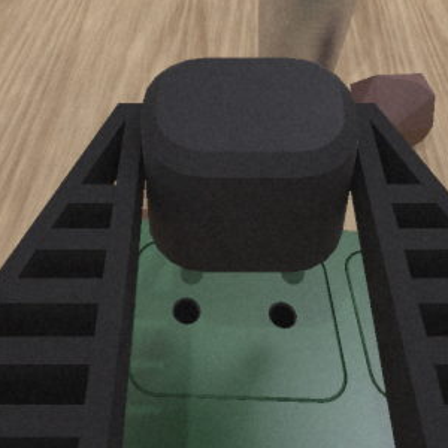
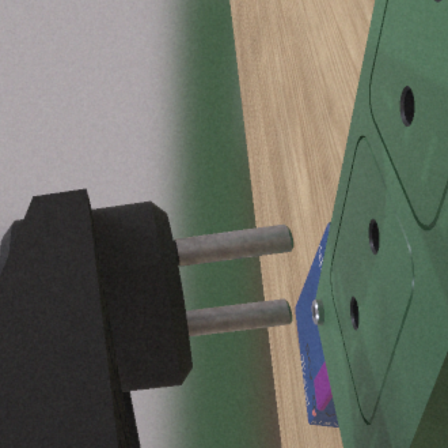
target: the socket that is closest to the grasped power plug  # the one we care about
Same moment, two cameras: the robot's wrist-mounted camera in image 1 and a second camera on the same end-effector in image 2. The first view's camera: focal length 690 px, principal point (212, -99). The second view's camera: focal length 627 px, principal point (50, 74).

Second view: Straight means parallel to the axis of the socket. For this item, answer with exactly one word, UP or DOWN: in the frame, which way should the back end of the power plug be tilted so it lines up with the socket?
UP
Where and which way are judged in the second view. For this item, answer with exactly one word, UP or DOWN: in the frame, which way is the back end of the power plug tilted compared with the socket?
DOWN
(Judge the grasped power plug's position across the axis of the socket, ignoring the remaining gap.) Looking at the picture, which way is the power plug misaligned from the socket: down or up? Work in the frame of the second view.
Down
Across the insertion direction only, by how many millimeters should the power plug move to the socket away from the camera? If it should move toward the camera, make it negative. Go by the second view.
+1 mm
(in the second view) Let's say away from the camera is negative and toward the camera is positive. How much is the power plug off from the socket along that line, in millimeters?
+1 mm
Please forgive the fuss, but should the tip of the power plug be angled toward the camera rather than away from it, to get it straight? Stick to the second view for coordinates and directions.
Yes
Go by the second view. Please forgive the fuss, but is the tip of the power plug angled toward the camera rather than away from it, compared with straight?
No
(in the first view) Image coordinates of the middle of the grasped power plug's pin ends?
(242, 274)
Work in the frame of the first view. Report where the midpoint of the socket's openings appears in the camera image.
(234, 312)
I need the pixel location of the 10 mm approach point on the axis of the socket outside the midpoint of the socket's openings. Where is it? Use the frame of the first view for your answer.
(240, 276)
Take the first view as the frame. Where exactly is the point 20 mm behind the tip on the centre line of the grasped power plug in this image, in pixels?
(244, 210)
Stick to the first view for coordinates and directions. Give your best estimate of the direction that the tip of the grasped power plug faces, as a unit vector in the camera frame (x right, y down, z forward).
[0.00, 0.84, 0.54]
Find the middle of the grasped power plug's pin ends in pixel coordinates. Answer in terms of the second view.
(290, 276)
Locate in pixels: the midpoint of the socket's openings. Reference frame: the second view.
(363, 276)
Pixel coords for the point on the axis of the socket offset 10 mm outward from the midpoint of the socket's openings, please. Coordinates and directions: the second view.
(300, 272)
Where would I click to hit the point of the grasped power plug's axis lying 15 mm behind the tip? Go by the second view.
(201, 287)
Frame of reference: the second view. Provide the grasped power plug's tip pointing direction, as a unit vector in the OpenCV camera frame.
[0.98, -0.16, -0.10]
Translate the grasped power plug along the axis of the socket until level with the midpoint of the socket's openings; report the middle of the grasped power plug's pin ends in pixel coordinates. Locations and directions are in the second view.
(365, 281)
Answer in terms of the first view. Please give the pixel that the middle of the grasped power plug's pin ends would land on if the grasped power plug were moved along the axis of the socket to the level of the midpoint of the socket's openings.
(235, 317)
